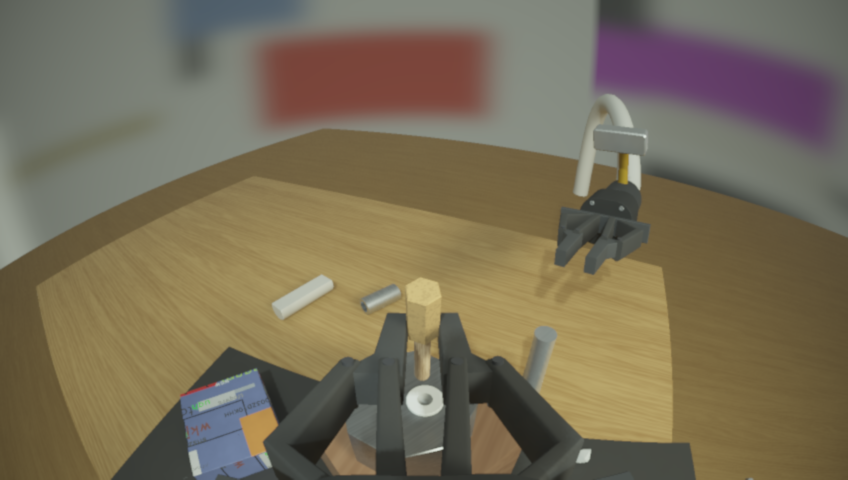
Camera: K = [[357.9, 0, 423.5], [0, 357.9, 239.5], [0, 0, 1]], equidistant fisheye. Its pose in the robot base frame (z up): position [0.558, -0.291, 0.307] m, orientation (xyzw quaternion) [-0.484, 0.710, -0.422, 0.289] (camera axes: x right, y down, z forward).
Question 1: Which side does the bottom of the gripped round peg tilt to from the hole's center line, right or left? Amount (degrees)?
Left, 1°
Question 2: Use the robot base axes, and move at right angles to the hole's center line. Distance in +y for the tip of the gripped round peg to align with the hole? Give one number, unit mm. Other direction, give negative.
-3.0
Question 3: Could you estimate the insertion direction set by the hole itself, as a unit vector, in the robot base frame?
[0.00, 0.00, -1.00]
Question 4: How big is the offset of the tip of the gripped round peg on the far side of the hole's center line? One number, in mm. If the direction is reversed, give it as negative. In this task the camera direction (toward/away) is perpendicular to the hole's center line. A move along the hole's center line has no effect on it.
-4.0
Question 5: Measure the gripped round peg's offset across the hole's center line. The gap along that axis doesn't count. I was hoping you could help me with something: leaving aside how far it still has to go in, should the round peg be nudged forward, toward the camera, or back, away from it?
back
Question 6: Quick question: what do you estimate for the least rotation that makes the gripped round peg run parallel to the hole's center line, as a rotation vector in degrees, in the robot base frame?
[4, 11, 0]
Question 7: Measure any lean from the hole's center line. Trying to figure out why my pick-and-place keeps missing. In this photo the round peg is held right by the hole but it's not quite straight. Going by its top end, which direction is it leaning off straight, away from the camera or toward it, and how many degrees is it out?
Toward the camera, 11°
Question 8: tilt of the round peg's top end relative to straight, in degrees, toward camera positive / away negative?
+11°
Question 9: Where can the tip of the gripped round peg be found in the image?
(422, 374)
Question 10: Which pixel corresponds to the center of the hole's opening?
(424, 399)
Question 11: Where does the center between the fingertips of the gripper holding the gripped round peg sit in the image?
(422, 326)
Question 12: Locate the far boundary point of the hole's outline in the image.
(424, 393)
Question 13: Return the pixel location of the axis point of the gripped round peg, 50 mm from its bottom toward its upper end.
(422, 322)
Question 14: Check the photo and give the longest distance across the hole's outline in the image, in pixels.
16 px
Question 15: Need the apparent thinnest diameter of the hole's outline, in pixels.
12 px
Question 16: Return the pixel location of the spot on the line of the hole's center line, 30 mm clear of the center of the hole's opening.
(424, 369)
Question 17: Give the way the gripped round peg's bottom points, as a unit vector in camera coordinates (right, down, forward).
[-0.01, 0.77, 0.64]
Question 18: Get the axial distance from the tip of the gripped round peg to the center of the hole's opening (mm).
30.4 mm
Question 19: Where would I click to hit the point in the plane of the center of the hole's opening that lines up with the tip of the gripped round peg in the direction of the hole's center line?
(422, 404)
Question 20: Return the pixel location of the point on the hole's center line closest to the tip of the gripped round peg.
(424, 368)
